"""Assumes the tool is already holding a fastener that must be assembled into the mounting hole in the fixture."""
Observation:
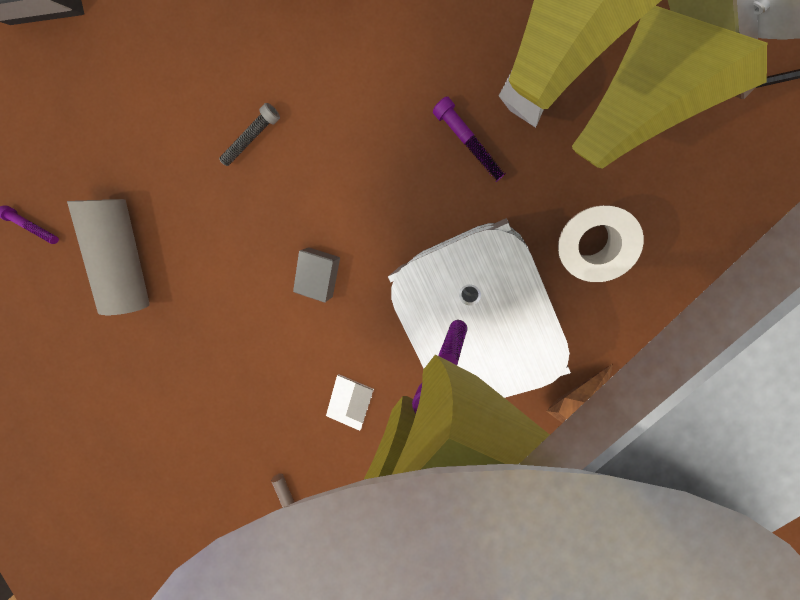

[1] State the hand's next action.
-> Swing the fastener's back end 5.3 degrees towards the camera, pivoting on its tip. Shift the fastener 1 mm right and 2 mm away from the camera. Then push it straight in.
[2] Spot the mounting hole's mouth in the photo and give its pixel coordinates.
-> (469, 295)
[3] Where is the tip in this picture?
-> (458, 327)
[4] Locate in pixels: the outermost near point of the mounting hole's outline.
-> (471, 287)
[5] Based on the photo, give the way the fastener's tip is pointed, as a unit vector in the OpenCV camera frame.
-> [0.29, -0.37, 0.88]
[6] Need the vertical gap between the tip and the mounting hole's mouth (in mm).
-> 44 mm
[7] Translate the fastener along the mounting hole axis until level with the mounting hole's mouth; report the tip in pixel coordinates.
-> (468, 291)
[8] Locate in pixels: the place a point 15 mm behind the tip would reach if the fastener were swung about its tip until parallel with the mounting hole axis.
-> (453, 345)
